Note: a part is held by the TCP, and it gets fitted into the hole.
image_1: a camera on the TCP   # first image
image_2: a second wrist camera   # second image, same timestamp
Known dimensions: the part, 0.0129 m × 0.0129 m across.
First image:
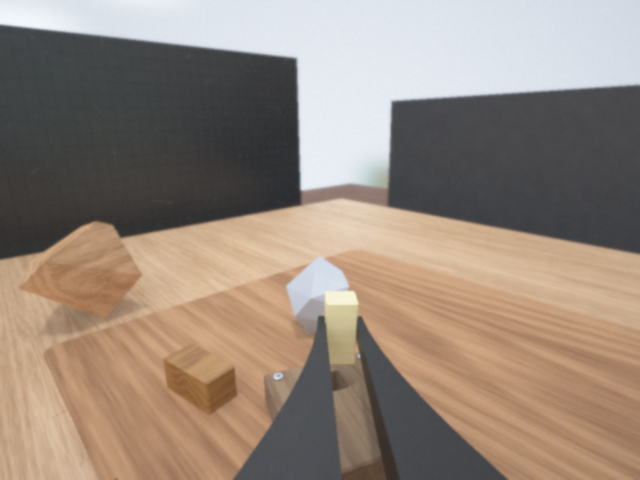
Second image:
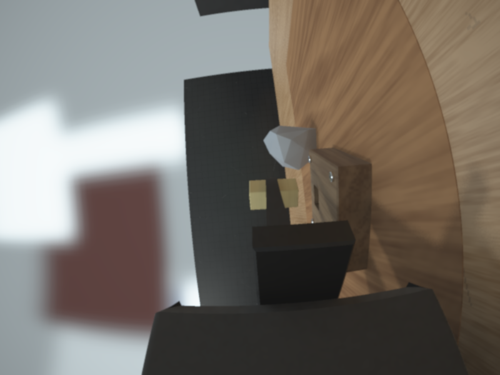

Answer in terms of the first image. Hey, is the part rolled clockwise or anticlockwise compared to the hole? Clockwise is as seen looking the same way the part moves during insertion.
Clockwise

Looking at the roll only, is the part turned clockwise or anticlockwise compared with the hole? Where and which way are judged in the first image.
Clockwise

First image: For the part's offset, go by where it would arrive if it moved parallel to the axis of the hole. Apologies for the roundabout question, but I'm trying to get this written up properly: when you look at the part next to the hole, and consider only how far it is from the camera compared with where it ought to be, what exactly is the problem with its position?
It's too far from the camera

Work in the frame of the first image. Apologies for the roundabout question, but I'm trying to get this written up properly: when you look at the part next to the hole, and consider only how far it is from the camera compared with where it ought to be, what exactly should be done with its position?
Move it closer to the camera

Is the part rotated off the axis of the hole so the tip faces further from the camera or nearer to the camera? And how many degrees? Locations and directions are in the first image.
Nearer, 1 degree
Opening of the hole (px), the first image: (329, 381)
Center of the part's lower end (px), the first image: (338, 356)
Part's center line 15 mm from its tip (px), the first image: (340, 325)
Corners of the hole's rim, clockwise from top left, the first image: (310, 376), (337, 370), (350, 387), (321, 394)
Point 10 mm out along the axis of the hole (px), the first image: (329, 362)
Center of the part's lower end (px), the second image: (296, 192)
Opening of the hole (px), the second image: (316, 197)
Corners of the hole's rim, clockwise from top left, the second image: (313, 183), (318, 189), (319, 211), (314, 204)
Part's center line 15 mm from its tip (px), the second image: (271, 193)
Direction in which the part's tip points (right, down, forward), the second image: [1.00, -0.06, -0.04]
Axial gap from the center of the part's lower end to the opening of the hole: 12 mm
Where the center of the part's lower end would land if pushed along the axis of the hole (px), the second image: (316, 190)
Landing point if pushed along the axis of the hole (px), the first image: (338, 379)

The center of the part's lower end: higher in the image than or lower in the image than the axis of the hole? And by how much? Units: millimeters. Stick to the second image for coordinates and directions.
Higher, 4 mm

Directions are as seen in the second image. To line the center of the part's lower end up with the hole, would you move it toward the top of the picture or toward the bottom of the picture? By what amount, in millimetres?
Down, 4 mm
